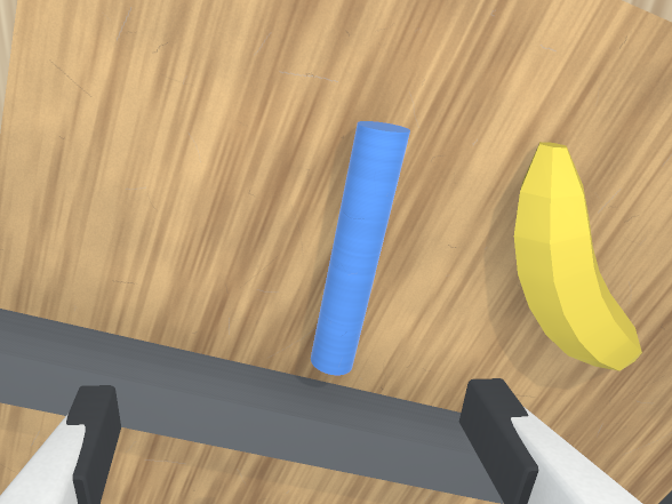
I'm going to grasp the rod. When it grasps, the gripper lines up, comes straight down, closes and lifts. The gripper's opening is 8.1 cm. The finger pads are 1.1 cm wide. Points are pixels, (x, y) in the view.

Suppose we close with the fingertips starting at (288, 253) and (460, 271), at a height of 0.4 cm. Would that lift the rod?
Yes.
